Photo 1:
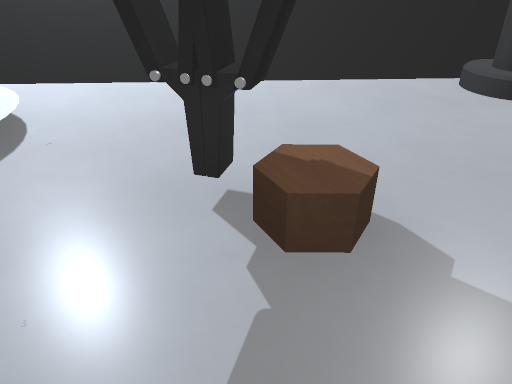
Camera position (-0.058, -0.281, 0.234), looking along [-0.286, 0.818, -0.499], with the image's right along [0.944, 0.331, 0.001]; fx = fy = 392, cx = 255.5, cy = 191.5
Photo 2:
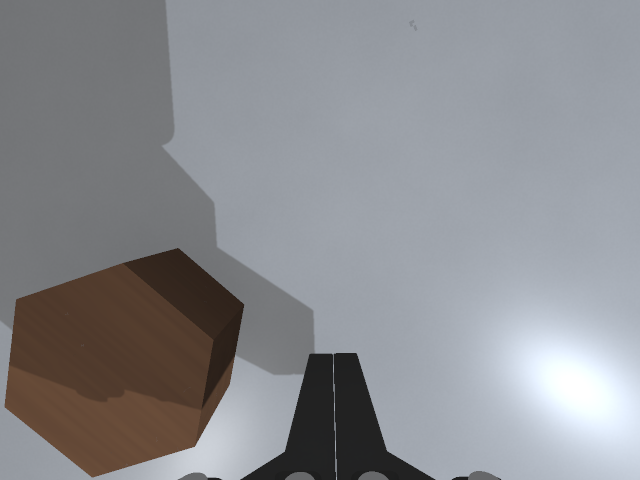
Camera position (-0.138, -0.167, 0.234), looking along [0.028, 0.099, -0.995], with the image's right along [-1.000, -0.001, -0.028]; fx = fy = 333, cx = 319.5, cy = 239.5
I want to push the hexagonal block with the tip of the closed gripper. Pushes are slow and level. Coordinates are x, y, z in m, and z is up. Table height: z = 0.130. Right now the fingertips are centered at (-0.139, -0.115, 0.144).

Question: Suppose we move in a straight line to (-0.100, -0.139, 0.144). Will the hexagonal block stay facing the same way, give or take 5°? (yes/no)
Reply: no

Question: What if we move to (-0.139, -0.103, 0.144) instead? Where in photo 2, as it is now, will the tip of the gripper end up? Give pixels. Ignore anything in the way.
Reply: (333, 428)

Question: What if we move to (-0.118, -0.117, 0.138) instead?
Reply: (263, 371)

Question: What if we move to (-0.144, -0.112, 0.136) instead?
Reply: (348, 387)
